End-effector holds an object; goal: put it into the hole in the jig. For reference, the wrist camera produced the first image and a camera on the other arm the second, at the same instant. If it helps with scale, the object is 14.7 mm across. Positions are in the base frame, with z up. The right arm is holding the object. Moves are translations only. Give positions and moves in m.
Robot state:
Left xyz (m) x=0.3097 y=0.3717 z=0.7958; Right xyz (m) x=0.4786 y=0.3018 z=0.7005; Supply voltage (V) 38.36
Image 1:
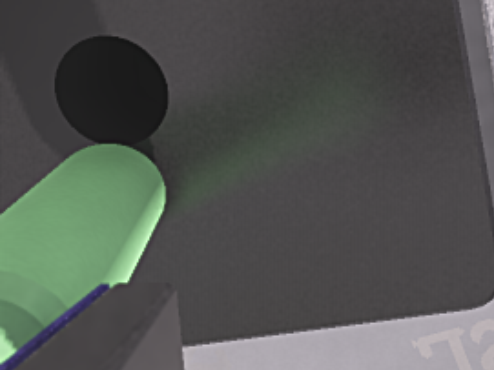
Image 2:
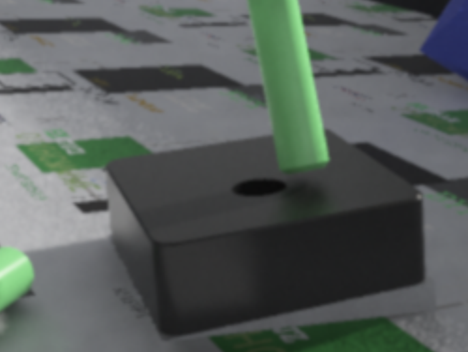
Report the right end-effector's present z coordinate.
0.7005 m
